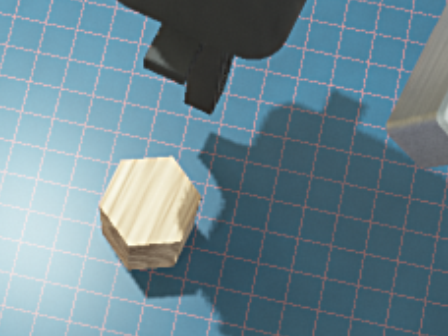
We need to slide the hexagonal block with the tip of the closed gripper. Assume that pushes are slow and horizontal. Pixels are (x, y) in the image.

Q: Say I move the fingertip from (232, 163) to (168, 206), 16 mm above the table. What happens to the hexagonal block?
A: It slides along with almost no turn.
